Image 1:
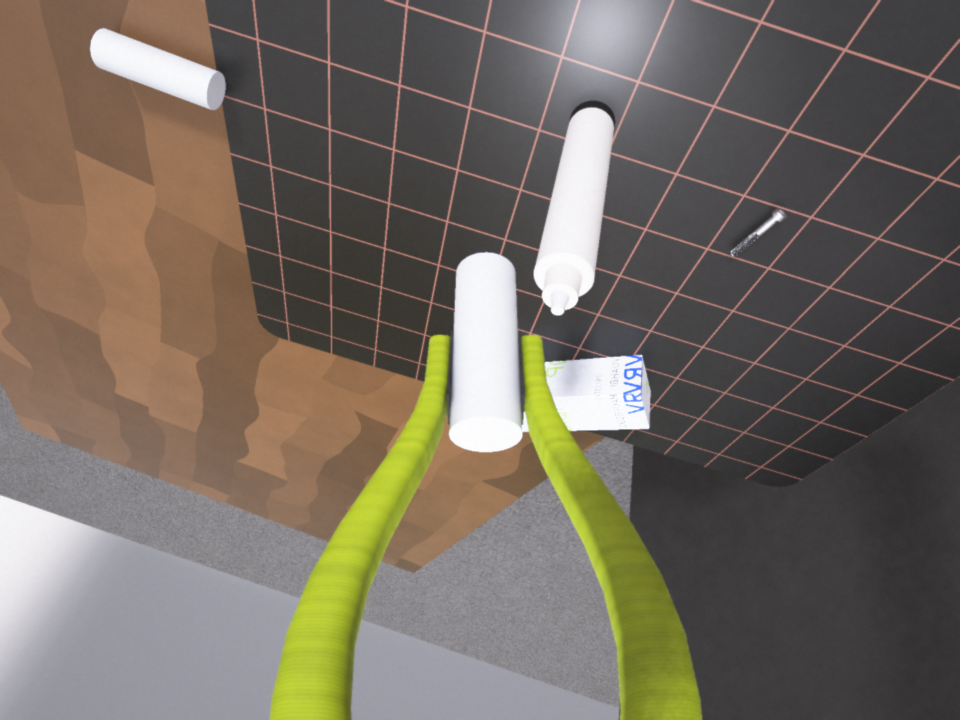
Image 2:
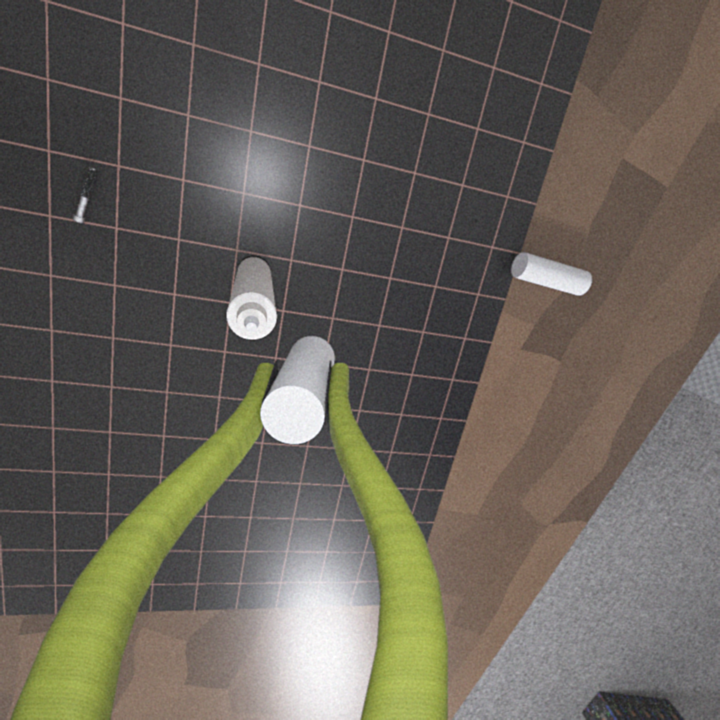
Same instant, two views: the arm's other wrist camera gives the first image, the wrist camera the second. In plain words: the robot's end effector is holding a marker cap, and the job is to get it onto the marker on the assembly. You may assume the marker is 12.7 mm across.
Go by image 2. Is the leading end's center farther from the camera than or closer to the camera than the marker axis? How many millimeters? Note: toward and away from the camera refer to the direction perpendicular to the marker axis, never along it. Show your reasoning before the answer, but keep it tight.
Image 2: leading end at (312, 357), marker at (251, 327)
Image 1: leading end at (485, 273), marker at (557, 310)
Let g be the gap along the axis, d the offset away from image 2's camera, and s the offset to the right in image 2
s ≈ 21.6 mm
In image 2 it looks 10.3 mm out along the axis: 0.29 g + 0.93 d - 0.2 s = 10.3
In image 1 it looks -7.3 mm out along the axis: 0.71 g - 0.7 d + 0.08 s = -7.3
Solving: g = 2.1 mm, d = 15.1 mm
Answer: Farther, 15.1 mm
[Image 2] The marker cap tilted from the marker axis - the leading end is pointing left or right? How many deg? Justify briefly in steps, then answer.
Leading end at (312, 357)
50 mm back along its center line: (294, 408)
If it were straight, that would be at (330, 416)
The difference has a component of 34.4 px left
At about 3.41 px/mm, that's 34.4 / 3.41 = 10.1 mm
Its tail end leans asin(10.1 / 50) = 12° that way, so its leading end points right
Answer: Right, 12°
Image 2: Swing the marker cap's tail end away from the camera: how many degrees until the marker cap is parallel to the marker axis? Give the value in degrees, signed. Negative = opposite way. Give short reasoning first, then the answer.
Leading end at (312, 357)
50 mm back along its center line: (294, 408)
If it were straight, that would be at (330, 416)
The difference has a component of 12.0 px closer to the camera
At about 2.99 px/mm, that's 12.0 / 2.99 = 4.0 mm
Its tail end leans asin(4.0 / 50) = 5° that way, so its leading end points farther from the camera
Answer: 5
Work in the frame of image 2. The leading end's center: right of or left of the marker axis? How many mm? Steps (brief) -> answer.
Leading end at (312, 357), marker at (251, 327)
Gap along the axis ≈ 2.2 mm
Pushed straight on, it lands at (311, 355)
Its miss has a component of 55.5 px right
Scale that way ≈ 2.57 px/mm
Offset = 55.5 / 2.57 = 21.6 mm
Answer: Right, 21.6 mm
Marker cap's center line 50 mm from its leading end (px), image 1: (485, 418)
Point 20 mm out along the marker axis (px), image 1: (548, 358)
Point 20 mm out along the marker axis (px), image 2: (250, 344)
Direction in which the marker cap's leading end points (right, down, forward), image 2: [0.00, -0.31, 0.95]
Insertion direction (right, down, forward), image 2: [-0.21, -0.36, 0.91]
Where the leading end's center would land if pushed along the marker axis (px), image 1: (487, 268)
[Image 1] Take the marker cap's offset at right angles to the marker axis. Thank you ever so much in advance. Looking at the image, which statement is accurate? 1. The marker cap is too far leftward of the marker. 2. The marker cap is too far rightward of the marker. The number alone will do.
1
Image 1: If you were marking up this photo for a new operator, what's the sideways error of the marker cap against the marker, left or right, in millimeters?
Left, 24.2 mm
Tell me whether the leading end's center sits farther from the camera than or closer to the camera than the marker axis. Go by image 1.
Closer
